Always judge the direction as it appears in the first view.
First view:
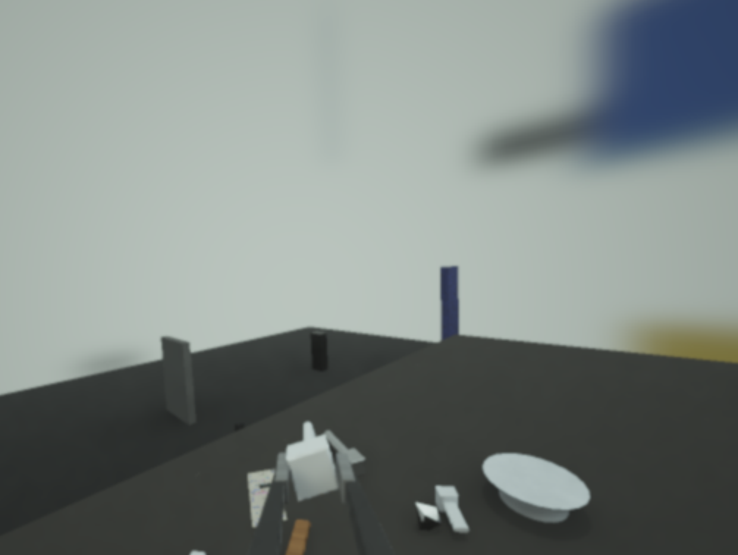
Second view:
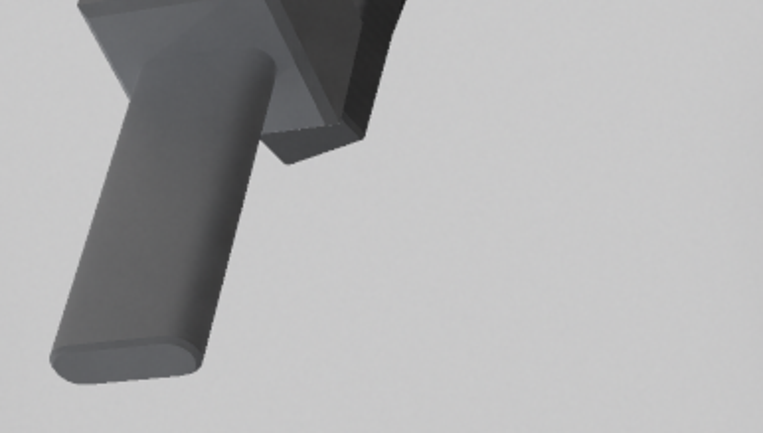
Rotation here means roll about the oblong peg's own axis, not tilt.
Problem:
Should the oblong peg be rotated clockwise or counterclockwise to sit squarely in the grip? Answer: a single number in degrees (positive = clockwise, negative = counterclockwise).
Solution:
16.8
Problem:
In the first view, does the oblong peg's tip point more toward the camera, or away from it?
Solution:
away
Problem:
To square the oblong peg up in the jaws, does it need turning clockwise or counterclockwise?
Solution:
clockwise
